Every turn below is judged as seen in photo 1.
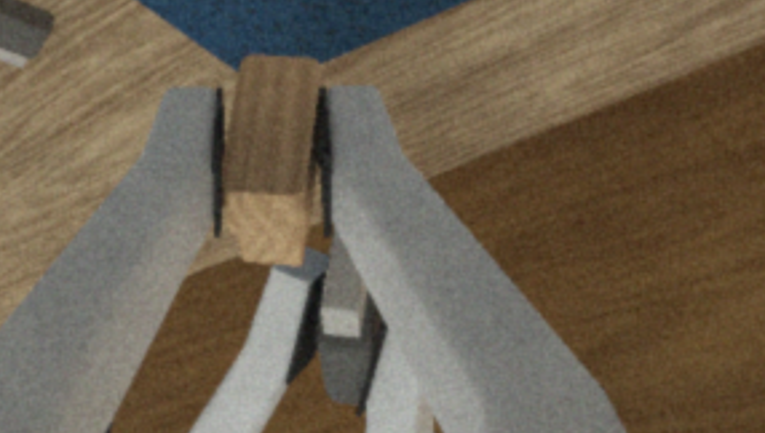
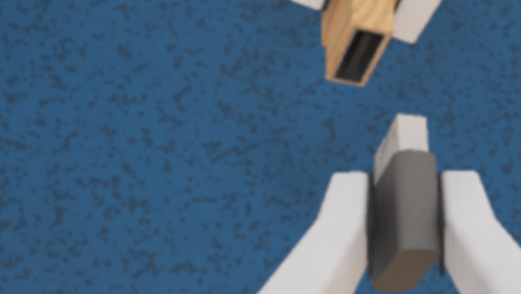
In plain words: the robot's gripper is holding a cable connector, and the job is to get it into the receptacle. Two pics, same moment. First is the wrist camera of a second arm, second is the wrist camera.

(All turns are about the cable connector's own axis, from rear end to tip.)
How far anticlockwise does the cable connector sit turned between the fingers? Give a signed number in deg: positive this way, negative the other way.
17

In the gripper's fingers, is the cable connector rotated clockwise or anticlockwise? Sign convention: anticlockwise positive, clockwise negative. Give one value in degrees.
17
